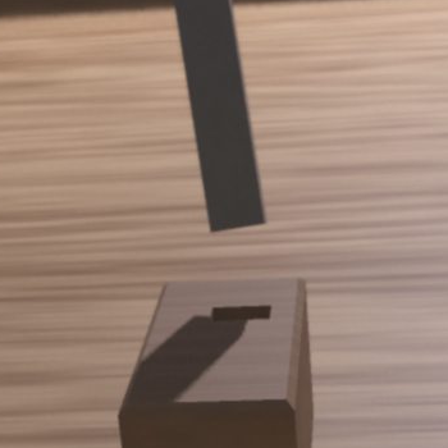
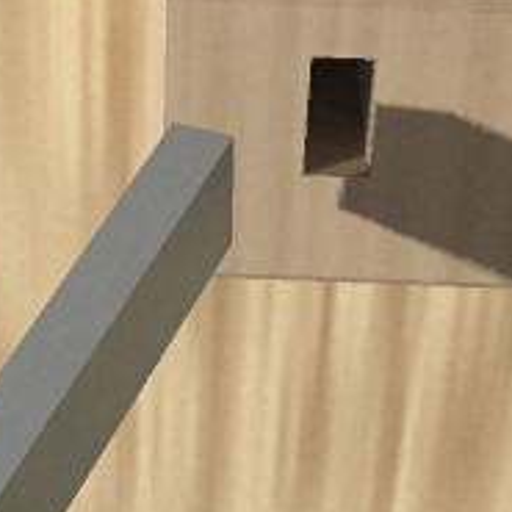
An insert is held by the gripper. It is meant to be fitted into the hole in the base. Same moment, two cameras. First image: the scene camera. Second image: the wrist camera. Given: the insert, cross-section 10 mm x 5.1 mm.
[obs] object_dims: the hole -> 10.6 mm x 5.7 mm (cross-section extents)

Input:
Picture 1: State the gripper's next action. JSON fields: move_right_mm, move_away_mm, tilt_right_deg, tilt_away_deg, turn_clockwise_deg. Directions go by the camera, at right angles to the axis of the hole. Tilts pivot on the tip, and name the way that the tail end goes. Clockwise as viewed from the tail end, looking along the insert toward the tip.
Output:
{"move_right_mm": -0.9, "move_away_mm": -11.4, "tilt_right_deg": 4, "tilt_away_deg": -21, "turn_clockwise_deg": 1}

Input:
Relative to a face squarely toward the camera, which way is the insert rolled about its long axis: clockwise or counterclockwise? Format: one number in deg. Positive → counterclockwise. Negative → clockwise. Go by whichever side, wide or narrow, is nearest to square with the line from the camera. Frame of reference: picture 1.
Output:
-7
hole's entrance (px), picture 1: (240, 313)
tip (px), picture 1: (239, 228)
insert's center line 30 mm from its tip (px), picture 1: (213, 65)
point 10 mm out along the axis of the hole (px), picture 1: (236, 260)
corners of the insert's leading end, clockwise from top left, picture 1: (210, 232), (214, 232), (267, 223), (264, 224)
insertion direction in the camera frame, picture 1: [0.07, 0.94, 0.32]
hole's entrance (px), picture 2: (340, 118)
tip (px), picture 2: (203, 183)
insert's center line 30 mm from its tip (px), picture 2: (52, 414)
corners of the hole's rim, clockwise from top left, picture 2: (311, 56), (380, 59), (368, 178), (302, 175)
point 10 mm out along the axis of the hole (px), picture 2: (345, 175)
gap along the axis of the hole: 1.16 cm
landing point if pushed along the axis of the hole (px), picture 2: (204, 117)
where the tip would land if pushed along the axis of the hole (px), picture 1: (243, 286)

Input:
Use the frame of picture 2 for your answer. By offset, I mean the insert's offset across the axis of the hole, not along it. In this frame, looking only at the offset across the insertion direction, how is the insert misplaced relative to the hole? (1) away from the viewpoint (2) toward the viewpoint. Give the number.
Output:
2
